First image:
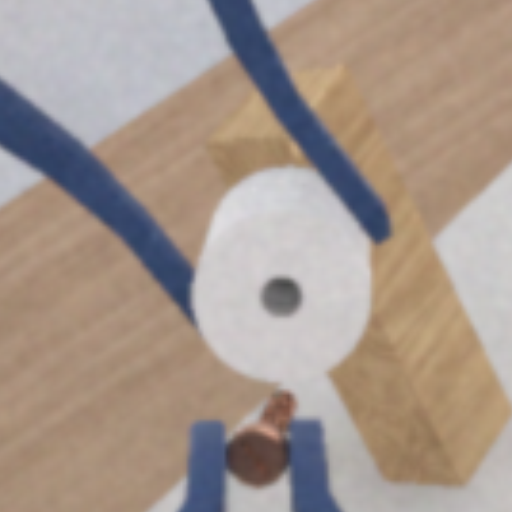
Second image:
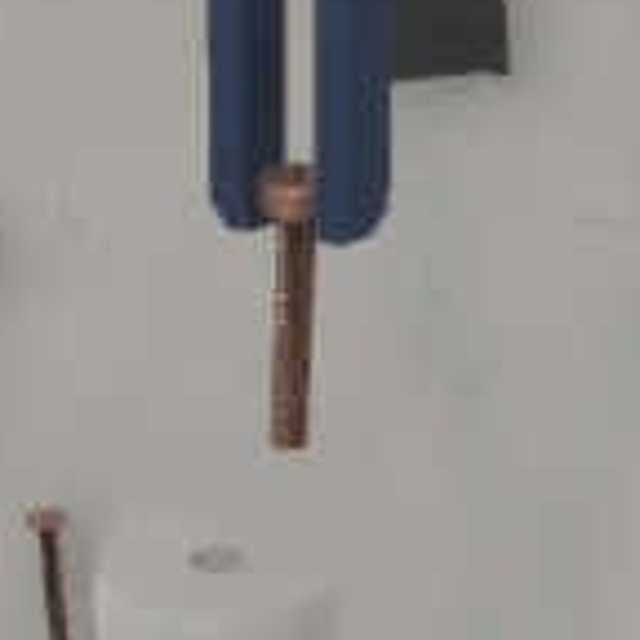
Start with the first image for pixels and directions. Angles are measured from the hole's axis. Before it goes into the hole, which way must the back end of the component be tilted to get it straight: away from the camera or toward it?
The back end must be tilted 4° away from the camera.
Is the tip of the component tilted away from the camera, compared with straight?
Yes
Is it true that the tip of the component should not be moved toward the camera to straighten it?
No
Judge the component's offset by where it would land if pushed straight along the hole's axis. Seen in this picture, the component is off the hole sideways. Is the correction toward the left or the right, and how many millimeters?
Toward the left, 1.5 mm
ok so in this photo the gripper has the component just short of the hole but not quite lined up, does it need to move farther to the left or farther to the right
farther to the left
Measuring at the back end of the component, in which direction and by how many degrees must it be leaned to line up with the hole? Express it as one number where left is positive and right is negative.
-5°
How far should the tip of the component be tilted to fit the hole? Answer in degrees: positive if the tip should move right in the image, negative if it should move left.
-5°
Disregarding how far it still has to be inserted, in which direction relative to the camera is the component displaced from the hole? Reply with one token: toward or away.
away
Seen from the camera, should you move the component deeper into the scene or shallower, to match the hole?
Shallower
